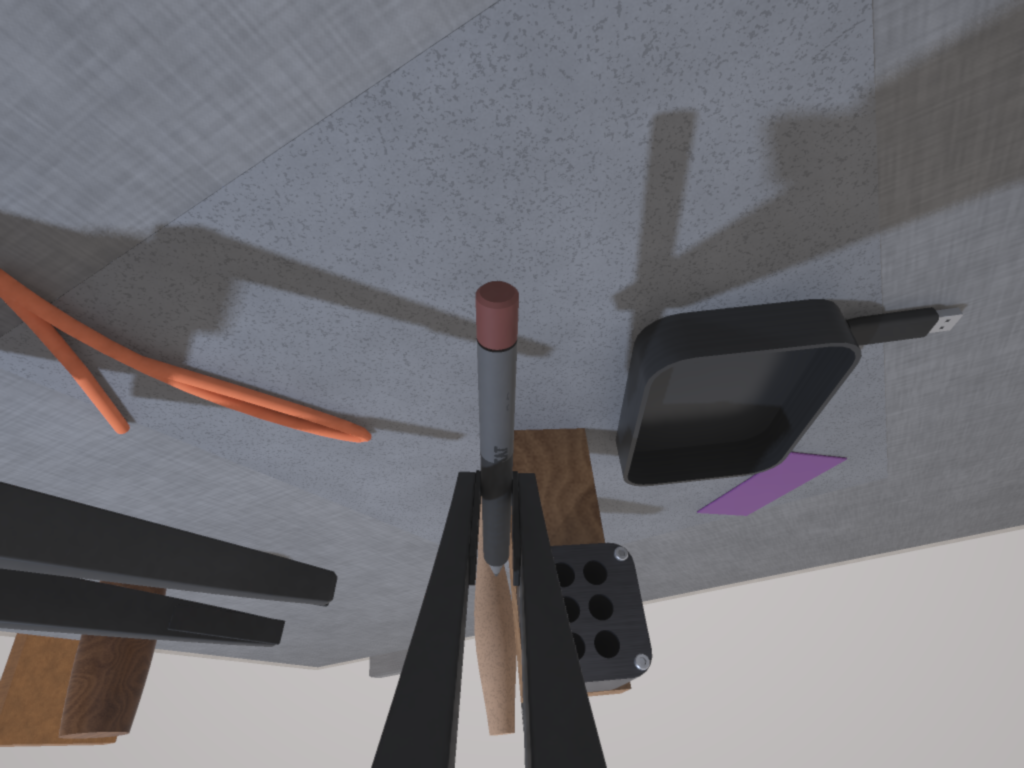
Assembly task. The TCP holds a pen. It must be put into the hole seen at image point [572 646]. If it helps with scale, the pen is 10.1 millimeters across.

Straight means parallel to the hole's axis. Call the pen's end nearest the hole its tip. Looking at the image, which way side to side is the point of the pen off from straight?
Right

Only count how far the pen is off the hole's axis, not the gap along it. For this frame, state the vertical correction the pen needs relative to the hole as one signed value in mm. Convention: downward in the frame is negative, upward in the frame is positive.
-24.4 mm

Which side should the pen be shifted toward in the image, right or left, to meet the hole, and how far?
Right, 32.2 mm

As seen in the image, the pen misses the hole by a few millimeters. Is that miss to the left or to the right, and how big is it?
To the left, 32.2 mm

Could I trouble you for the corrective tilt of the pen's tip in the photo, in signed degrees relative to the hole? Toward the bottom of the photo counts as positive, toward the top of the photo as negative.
-9°

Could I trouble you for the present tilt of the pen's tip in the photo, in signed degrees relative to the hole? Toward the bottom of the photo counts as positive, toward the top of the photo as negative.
+9°

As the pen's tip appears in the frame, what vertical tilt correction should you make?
Tip tilted up
